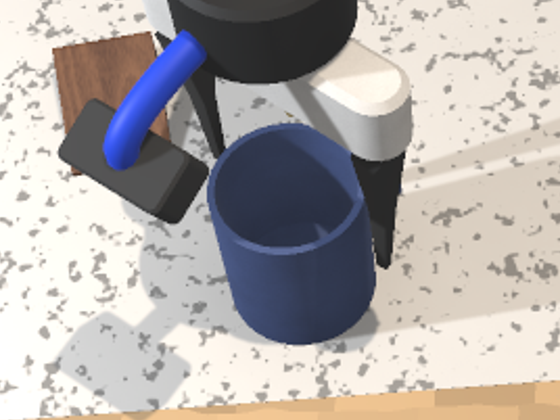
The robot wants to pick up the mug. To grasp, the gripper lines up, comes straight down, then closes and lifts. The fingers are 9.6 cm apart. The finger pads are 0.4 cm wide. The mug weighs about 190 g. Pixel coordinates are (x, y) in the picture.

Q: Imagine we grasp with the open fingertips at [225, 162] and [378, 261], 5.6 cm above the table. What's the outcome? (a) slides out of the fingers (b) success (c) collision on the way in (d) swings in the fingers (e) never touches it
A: b
